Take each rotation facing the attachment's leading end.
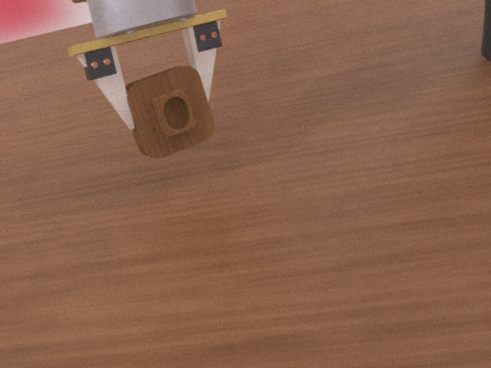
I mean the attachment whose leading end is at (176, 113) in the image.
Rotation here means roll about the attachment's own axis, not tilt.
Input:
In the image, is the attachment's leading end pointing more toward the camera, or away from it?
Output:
Toward

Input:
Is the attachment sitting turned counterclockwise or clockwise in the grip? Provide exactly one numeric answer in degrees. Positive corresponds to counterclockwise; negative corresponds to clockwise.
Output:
5
